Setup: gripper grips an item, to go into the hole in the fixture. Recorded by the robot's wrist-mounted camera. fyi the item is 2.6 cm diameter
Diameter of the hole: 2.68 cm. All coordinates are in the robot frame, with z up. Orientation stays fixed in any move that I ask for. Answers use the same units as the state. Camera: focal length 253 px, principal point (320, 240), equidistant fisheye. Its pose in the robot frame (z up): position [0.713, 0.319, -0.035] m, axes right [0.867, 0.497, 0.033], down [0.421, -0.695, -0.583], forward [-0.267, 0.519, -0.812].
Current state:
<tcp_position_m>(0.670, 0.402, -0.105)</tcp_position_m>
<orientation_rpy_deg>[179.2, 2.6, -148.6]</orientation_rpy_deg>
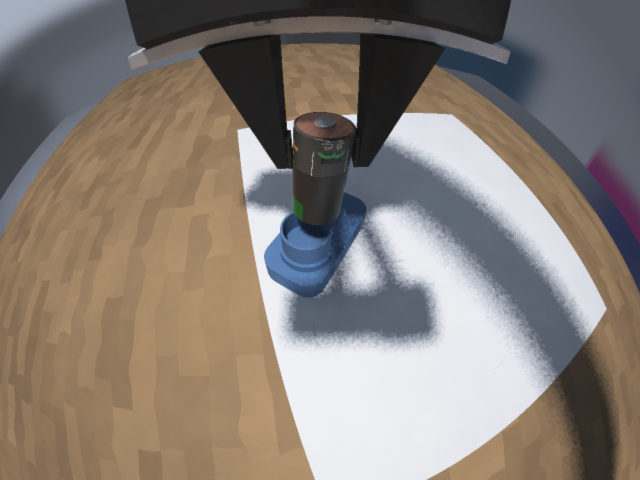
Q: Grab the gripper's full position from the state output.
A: (0.670, 0.402, -0.105)
